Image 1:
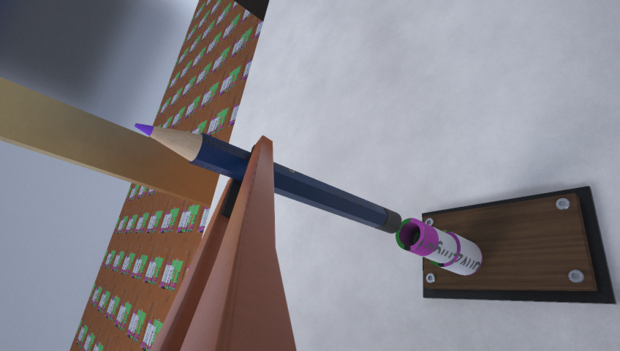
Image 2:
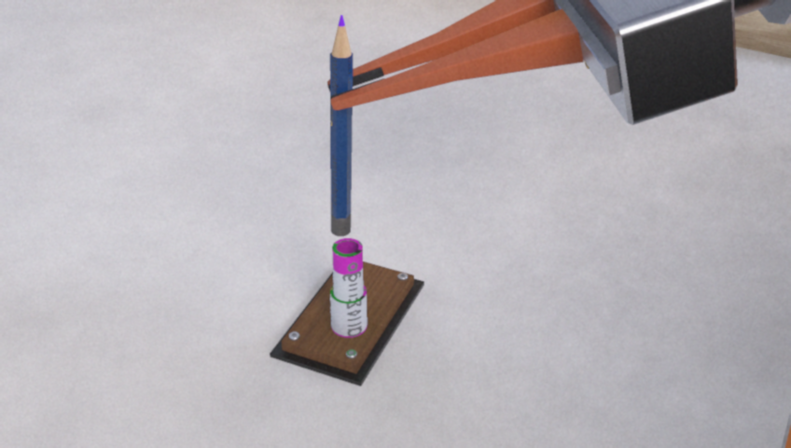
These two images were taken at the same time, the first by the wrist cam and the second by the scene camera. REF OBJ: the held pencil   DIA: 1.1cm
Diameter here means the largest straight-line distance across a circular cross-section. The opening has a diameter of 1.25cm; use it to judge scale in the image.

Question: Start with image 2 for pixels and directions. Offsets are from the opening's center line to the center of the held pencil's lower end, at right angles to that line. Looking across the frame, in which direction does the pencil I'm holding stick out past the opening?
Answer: To the left.
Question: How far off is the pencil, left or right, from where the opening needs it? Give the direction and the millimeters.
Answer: 3.5 mm left
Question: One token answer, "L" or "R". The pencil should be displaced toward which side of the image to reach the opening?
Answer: R
